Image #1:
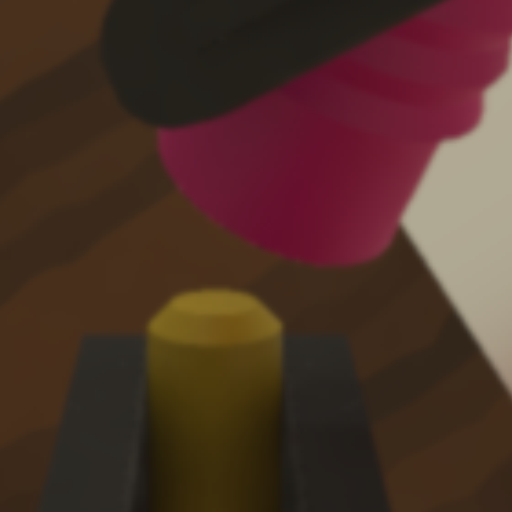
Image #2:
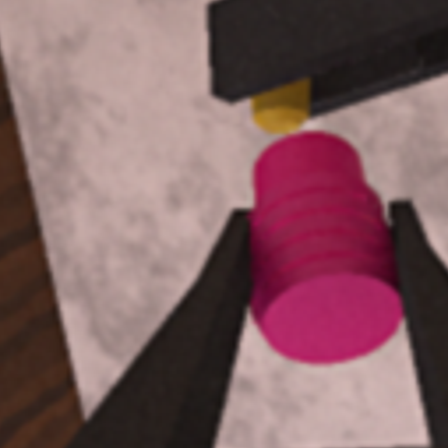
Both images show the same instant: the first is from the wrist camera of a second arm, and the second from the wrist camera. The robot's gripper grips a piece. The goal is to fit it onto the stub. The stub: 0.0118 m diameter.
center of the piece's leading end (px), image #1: [275, 180]
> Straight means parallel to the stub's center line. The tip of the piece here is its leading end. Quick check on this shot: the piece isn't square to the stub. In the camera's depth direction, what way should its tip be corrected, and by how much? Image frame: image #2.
Toward the camera, 31°
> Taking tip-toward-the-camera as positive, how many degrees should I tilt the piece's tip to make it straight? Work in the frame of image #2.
31 degrees
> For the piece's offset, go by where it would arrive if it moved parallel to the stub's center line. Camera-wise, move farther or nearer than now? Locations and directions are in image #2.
Farther
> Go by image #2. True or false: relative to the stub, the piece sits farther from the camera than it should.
False
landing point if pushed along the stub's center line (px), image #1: [275, 333]
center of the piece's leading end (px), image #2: [307, 172]
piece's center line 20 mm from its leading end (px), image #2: [320, 249]
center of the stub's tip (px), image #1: [214, 302]
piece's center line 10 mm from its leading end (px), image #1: [322, 82]
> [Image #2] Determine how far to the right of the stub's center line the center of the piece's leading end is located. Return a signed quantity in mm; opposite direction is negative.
5
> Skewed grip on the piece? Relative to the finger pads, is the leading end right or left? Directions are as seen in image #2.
left
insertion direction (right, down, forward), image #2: [-0.05, -0.96, 0.29]
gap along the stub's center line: 13 mm
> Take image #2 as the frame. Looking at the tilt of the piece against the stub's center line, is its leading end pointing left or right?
left
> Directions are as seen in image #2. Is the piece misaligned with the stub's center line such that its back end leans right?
yes
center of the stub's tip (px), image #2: [280, 127]
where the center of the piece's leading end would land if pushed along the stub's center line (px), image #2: [304, 110]
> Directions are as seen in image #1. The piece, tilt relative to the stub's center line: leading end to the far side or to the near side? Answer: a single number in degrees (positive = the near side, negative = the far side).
-22
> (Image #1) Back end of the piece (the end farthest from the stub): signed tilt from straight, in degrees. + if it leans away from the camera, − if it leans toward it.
-22°
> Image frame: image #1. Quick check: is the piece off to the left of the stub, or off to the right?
It's off to the right.
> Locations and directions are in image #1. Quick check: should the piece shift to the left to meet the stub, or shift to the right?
It should shift to the left.
